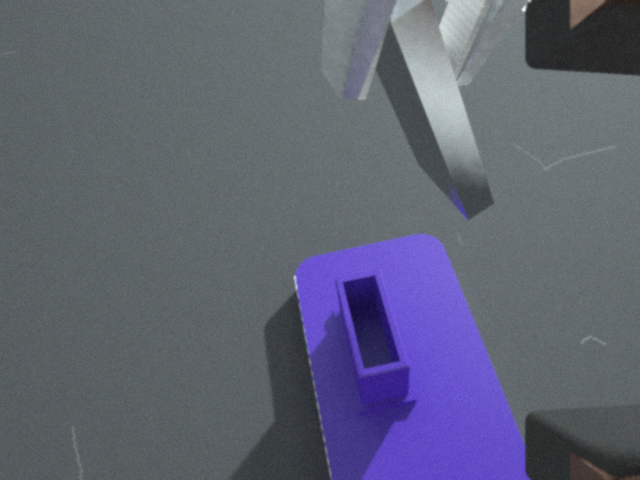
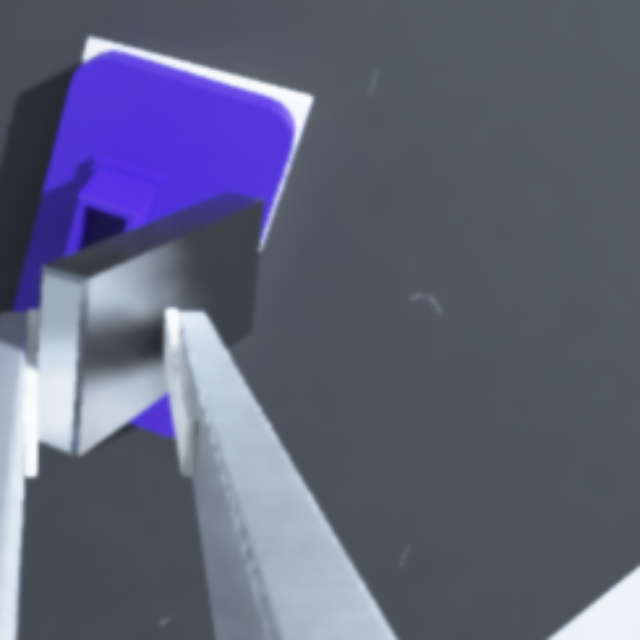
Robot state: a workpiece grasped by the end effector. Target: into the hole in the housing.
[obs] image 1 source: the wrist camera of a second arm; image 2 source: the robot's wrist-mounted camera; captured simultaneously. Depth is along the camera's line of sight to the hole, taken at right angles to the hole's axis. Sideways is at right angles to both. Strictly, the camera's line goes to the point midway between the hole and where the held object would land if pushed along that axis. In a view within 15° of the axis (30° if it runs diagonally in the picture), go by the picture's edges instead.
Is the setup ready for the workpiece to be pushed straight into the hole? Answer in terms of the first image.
No. Swing the workpiece's tail end 18° right and 4° to the far side, pivoting on its tip. Turn it 13° clockwise, as seen from its tail end. Move the workpiece 22 mm left and 32 mm to the near side. Then slide it straight in.

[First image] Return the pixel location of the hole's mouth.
(369,319)

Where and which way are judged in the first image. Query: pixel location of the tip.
(454,184)

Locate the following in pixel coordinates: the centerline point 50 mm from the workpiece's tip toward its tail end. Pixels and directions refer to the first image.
(399,42)

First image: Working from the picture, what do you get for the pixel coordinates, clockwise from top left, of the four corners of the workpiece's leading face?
(423,166), (441,154), (490,205), (469,218)

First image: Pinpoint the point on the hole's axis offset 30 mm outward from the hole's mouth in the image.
(365,259)

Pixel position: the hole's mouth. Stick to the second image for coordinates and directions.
(90,267)

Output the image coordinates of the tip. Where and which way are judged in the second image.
(240,260)

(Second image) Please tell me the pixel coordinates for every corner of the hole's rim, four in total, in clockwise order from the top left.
(85,204), (127,219), (96,328), (55,313)

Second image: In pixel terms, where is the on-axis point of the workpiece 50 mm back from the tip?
(109,333)

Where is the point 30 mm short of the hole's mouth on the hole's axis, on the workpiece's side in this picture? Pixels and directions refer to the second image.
(53,325)

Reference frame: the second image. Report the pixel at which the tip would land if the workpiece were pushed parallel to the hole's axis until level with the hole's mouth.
(252,220)

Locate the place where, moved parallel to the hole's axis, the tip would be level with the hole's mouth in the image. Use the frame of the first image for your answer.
(448,233)
